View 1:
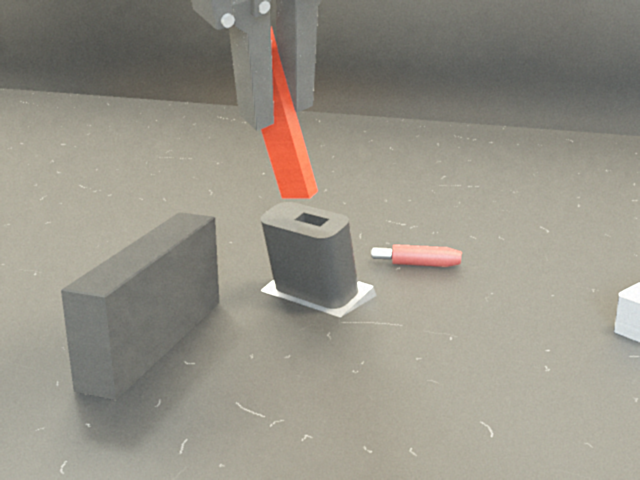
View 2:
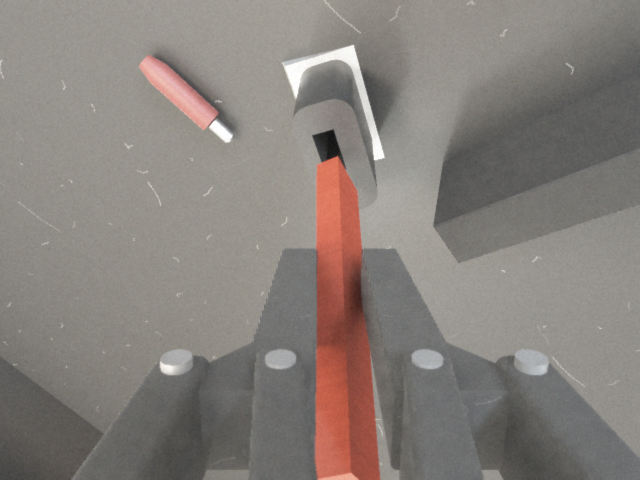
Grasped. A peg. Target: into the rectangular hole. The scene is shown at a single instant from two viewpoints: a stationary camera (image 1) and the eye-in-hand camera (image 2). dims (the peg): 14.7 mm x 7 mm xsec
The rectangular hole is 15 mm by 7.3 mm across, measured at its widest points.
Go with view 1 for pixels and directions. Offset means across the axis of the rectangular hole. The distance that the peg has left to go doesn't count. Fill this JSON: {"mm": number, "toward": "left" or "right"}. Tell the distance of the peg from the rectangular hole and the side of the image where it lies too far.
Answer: {"mm": 3.4, "toward": "left"}

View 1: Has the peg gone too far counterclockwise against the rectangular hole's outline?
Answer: Yes

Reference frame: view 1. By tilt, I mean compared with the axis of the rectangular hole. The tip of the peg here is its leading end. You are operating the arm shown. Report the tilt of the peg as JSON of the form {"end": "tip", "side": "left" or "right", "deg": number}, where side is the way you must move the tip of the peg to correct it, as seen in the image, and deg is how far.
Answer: {"end": "tip", "side": "left", "deg": 6}

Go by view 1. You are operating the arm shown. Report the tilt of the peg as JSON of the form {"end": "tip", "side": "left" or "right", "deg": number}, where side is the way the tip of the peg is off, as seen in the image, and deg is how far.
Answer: {"end": "tip", "side": "right", "deg": 6}

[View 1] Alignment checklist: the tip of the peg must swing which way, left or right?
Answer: left

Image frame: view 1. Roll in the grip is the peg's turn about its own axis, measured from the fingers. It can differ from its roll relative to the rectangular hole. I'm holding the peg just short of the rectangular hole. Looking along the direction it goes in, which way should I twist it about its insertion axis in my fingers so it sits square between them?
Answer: Clockwise

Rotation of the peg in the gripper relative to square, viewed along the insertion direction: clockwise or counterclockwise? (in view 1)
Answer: Counterclockwise

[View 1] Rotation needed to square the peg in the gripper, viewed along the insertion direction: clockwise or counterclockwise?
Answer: Clockwise

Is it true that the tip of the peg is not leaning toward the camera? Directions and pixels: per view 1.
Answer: No
